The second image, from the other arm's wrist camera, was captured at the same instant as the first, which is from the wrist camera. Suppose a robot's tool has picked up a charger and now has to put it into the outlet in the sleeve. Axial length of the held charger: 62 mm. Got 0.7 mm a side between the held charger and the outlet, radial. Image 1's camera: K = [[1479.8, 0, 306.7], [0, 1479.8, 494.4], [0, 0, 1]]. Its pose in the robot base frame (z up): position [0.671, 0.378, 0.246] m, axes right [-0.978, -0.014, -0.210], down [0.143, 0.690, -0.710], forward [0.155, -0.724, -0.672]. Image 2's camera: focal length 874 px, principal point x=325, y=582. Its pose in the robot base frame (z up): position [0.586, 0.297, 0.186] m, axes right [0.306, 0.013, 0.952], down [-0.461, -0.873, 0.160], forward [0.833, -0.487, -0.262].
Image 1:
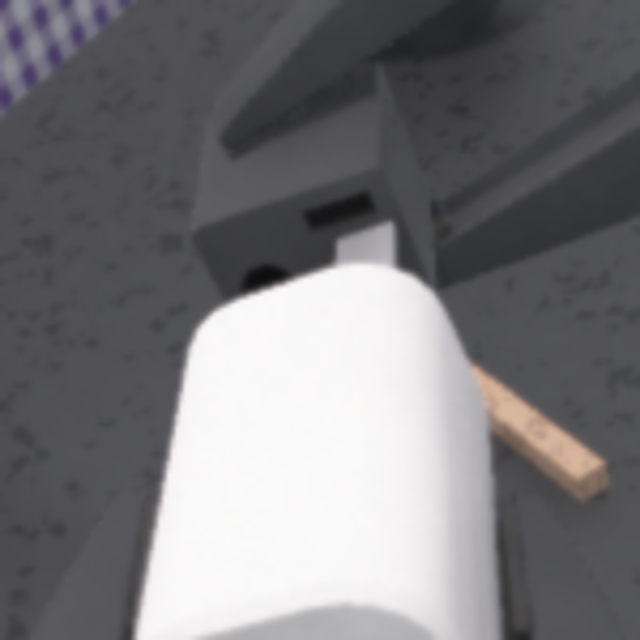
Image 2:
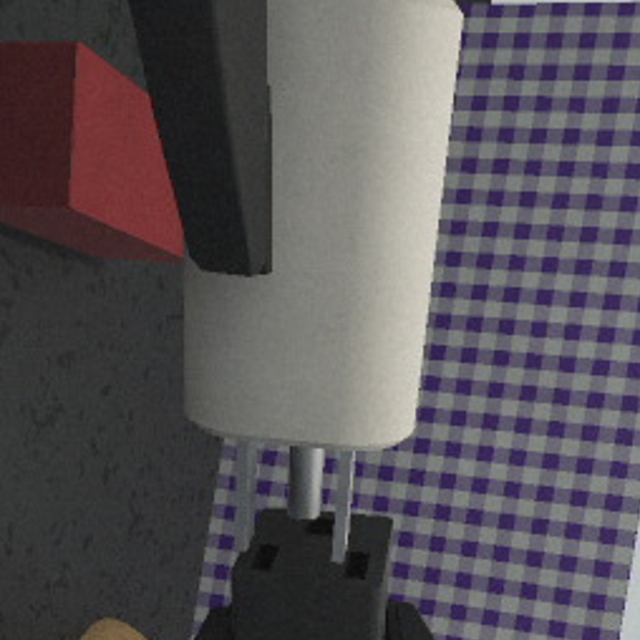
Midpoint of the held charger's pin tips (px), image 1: x=345, y=295
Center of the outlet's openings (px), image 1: x=316, y=271
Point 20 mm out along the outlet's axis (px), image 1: x=314, y=384
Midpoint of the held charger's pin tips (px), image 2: x=297, y=533
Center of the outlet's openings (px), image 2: x=316, y=544
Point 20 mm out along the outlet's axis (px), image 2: x=319, y=406
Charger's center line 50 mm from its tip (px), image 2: x=320, y=123
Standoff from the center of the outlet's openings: 2.8 mm
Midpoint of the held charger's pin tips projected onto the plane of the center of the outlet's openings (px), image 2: x=297, y=550
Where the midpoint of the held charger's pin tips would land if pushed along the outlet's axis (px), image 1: x=345, y=281
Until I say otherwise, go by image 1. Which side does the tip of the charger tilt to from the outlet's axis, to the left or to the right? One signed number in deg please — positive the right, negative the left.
1.9
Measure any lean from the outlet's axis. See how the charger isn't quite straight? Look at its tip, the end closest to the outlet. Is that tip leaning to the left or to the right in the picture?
Right
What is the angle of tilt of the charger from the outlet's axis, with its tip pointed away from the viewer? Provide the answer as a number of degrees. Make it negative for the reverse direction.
1.9
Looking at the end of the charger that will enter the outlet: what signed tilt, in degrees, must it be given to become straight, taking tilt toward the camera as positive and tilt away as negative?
1.9°
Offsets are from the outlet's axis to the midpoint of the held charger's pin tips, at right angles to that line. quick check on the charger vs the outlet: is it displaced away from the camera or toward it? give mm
away from the camera, 1.3 mm
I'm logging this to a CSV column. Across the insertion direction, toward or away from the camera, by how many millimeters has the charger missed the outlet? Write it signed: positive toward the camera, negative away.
-1.3
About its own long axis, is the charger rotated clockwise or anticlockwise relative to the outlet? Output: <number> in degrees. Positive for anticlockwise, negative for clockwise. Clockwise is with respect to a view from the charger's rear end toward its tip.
1.6
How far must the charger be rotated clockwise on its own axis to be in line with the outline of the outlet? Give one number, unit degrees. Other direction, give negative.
1.6
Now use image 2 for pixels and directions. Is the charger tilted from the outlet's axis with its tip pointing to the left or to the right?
Left
